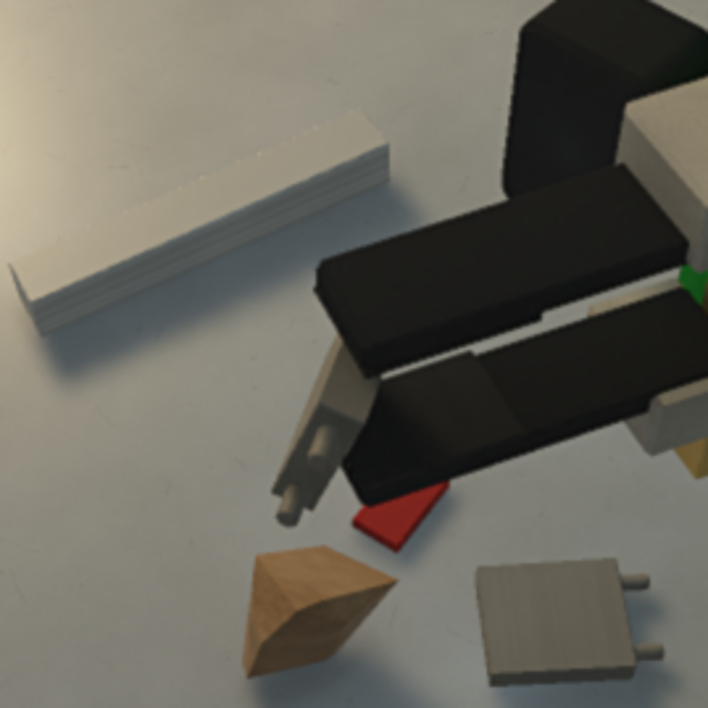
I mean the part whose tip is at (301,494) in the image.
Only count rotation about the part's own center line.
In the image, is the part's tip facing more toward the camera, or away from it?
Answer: toward
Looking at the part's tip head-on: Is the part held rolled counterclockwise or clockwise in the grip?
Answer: clockwise
